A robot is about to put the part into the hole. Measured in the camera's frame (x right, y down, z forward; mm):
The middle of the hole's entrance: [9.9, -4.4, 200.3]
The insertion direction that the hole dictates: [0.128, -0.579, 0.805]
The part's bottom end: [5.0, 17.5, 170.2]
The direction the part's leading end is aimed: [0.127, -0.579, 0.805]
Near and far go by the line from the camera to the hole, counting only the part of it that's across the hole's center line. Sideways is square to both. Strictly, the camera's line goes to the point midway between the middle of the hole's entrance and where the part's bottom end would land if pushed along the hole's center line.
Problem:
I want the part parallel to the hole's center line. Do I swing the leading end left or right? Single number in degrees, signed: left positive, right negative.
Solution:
0

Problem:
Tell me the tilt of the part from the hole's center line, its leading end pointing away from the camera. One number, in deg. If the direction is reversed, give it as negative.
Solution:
0

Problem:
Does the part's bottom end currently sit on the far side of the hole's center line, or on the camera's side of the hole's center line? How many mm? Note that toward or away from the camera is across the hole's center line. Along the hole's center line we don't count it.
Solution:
Far side, 0.2 mm
